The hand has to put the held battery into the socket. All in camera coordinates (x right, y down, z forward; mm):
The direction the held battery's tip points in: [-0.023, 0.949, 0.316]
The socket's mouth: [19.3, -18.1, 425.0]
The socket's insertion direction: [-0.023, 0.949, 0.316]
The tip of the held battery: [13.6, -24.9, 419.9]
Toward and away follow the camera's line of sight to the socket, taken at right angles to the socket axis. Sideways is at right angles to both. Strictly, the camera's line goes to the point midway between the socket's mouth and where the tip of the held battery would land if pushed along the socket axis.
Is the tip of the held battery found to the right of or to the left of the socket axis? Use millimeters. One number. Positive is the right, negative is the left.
-6
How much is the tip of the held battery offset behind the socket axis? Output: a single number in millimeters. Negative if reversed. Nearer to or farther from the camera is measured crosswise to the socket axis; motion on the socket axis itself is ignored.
-3
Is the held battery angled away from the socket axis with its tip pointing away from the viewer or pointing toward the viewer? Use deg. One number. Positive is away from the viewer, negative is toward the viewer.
0
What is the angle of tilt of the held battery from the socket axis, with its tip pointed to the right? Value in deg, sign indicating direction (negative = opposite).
0
